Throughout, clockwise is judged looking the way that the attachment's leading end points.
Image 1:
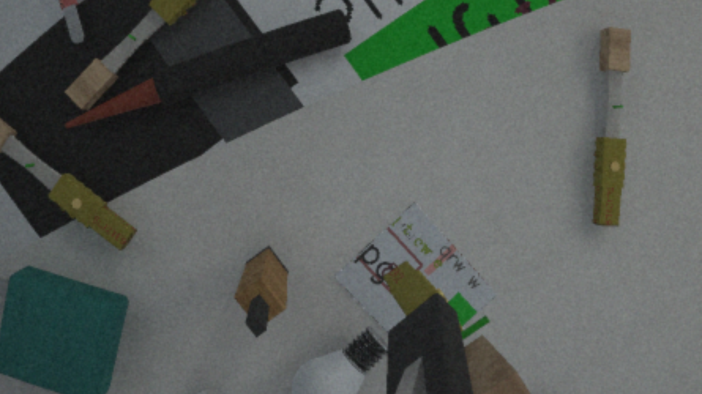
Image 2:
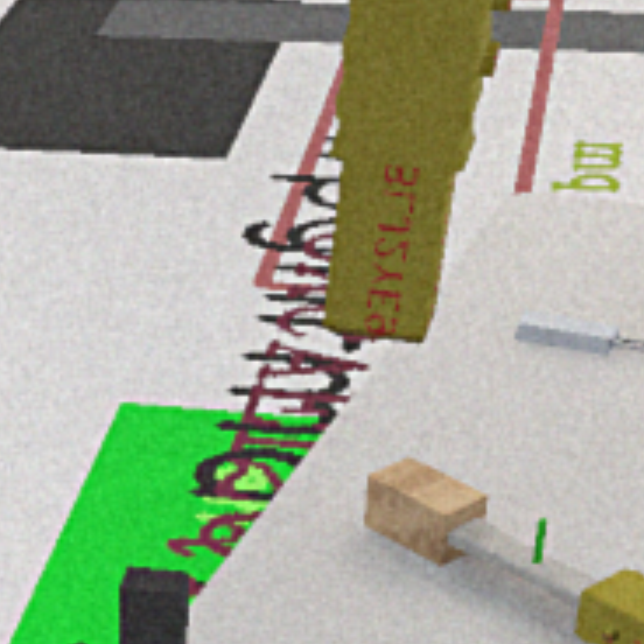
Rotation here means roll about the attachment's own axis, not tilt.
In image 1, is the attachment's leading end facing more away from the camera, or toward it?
away
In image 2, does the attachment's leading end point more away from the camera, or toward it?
away
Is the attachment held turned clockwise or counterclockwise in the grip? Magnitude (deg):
clockwise, 9.7°
